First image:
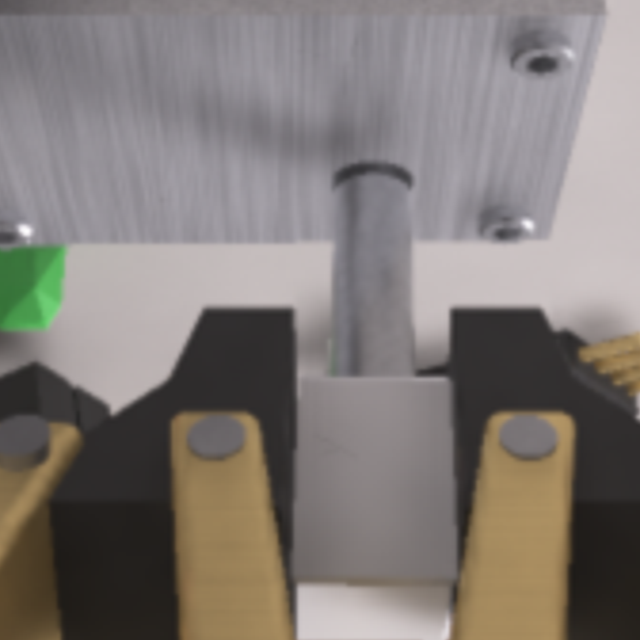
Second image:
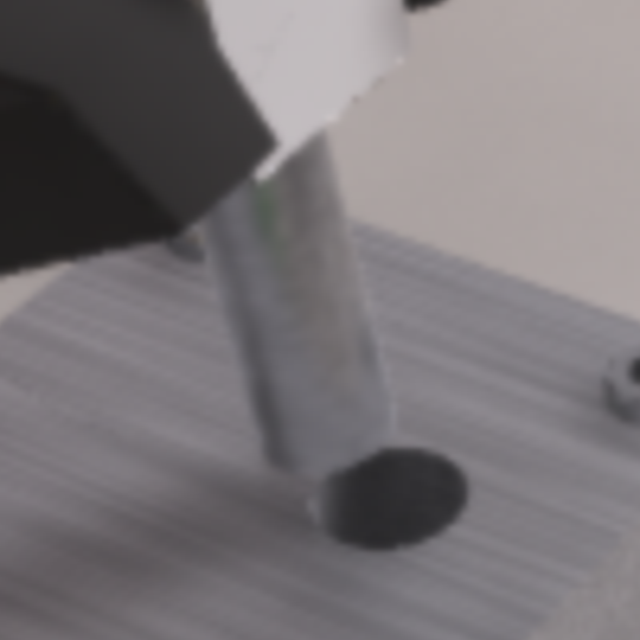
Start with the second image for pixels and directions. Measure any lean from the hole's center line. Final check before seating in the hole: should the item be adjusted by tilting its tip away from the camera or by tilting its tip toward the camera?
It should be adjusted by tilting its tip 2° away from the camera.
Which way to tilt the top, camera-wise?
Toward the camera.
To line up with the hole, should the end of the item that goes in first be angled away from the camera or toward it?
away
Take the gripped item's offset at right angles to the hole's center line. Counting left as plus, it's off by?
3 mm
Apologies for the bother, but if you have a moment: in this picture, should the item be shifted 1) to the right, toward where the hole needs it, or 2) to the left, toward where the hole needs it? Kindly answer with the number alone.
1
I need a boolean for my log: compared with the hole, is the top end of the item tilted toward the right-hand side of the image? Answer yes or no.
no
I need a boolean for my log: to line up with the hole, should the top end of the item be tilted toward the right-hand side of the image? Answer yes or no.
yes
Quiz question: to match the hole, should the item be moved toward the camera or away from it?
Toward it
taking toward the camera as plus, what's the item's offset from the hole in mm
-3 mm
